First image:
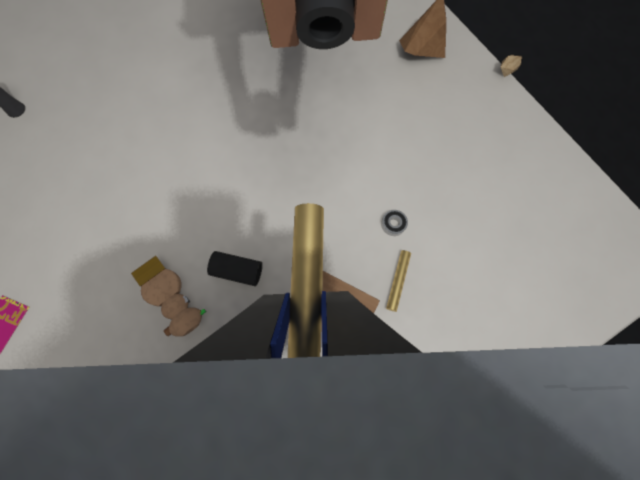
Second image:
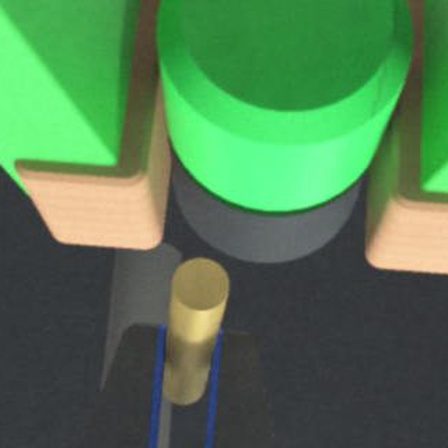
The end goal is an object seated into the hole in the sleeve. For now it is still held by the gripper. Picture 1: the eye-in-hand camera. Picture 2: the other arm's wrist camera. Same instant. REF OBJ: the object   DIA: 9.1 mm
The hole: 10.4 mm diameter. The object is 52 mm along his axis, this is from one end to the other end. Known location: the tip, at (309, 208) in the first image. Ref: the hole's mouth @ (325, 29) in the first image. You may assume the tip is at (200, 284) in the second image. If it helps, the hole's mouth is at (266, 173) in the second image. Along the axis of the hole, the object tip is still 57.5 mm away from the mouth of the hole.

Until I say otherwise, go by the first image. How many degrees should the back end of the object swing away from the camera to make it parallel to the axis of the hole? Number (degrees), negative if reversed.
8
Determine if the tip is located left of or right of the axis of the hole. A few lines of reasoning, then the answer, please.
Tip at (309, 208), hole at (325, 29)
Gap along the axis ≈ 57.5 mm
Pushed straight in, it lands at (302, 39)
Its miss has a component of 23.9 px left
Scale that way ≈ 3.08 px/mm
Offset = 23.9 / 3.08 = 7.8 mm
Answer: left
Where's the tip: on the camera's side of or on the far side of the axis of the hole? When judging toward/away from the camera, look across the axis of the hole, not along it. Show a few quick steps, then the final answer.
The first image: tip at (309, 208), hole at (325, 29)
The second image: tip at (200, 284), hole at (266, 173)
Let g be the gap along the axis, d the offset away from the first image's camera, and s the offset to the right in the first image
s ≈ -7.8 mm
In the first image it looks 47.0 mm out along the axis: 0.78 g + 0.62 d + 0.02 s = 47.0
In the second image it looks 18.8 mm out along the axis: 0.38 g - 0.92 d - 0.05 s = 18.8
Solving: g = 57.5 mm, d = 3.7 mm
Answer: far side
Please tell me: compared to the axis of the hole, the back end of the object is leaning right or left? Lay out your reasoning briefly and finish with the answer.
Tip at (309, 208)
30 mm back along its center line: (305, 307)
If it were straight, that would be at (313, 307)
The difference has a component of 7.2 px left
At about 3.45 px/mm, that's 7.2 / 3.45 = 2.1 mm
Its back end leans asin(2.1 / 30) = 4° that way, so its tip points right
Answer: left
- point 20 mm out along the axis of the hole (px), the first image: (328, 87)
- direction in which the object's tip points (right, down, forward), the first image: [0.03, -0.96, 0.28]
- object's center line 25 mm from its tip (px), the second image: (191, 338)
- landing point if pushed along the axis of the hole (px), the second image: (192, 135)
